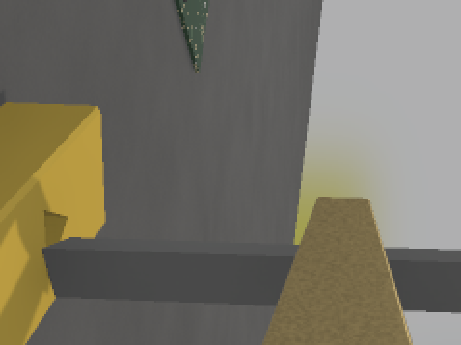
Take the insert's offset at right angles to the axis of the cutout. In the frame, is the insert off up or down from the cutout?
down

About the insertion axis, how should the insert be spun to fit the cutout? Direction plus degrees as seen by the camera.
CW 13°

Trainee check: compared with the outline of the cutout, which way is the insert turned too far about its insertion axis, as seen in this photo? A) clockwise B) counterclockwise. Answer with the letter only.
B

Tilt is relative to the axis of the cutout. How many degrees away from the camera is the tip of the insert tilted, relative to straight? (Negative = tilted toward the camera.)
7°
